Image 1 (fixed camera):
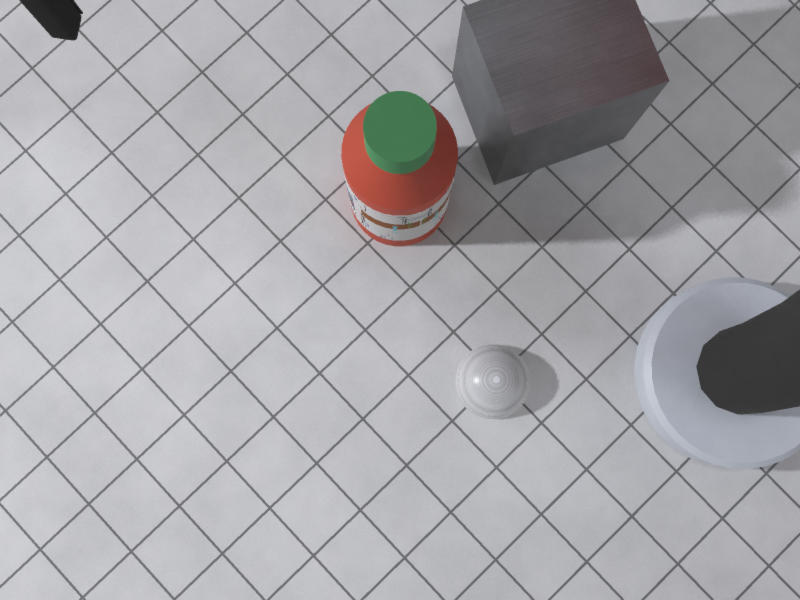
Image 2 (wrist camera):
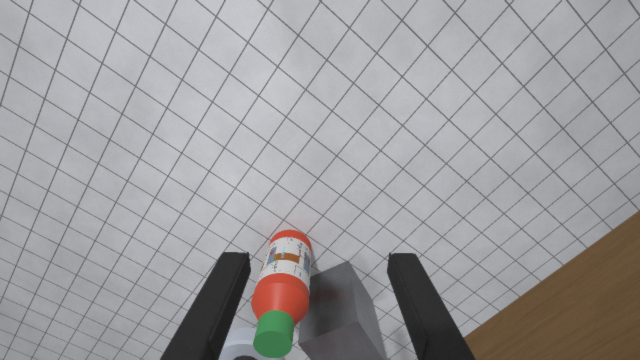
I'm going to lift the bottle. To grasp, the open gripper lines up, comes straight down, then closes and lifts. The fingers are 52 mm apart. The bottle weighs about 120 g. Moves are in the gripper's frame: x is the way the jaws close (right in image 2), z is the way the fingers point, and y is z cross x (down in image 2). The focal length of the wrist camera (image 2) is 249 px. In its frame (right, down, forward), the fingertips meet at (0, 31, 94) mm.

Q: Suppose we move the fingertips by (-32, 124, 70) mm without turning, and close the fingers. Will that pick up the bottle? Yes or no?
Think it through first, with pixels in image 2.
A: Open fingertips: (247, 329) and (311, 329)
Their height above the table: 92 mm
Way in: clear.
The fingers overlap it by 22 mm from their tips.
They meet a corner or a slope.
That's too steep for friction to hold.
Answer: No

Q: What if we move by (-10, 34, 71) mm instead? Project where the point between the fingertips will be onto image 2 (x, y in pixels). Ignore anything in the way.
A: (305, 234)

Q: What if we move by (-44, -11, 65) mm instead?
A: (246, 175)

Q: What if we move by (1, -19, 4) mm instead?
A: (322, 212)

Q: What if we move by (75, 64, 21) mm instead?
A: (455, 333)

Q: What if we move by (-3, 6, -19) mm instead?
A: (310, 316)

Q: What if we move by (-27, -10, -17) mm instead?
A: (228, 272)

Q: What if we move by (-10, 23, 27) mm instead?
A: (300, 263)

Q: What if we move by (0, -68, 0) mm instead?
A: (321, 64)
